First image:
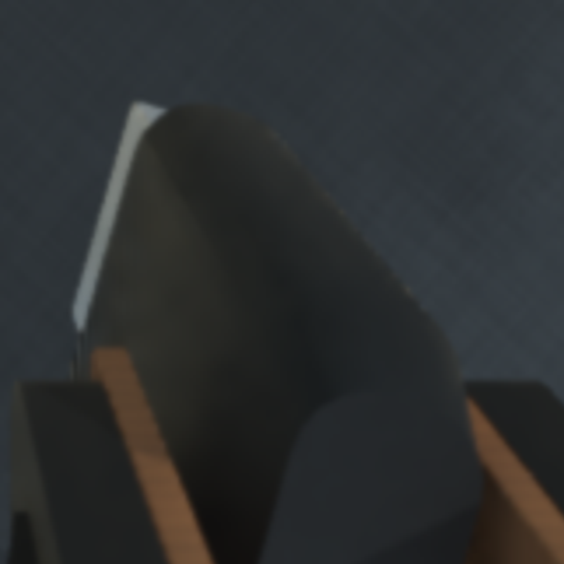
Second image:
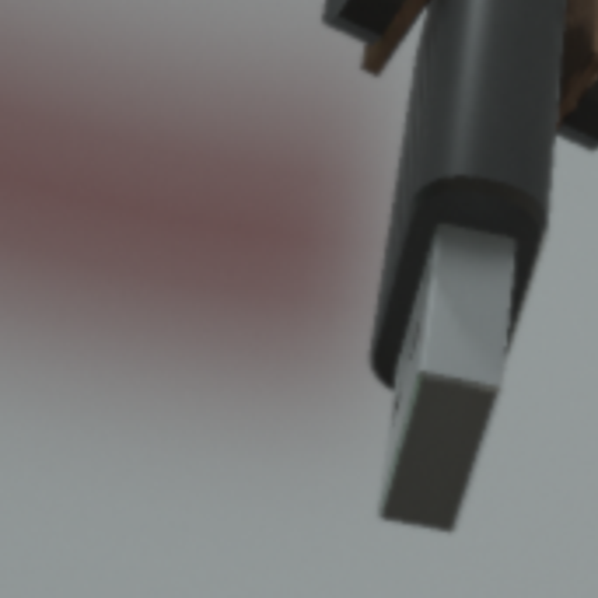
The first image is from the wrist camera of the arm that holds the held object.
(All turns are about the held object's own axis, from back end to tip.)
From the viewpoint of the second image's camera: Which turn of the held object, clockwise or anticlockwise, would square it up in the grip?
clockwise

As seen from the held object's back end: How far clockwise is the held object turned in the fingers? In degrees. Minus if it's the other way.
16
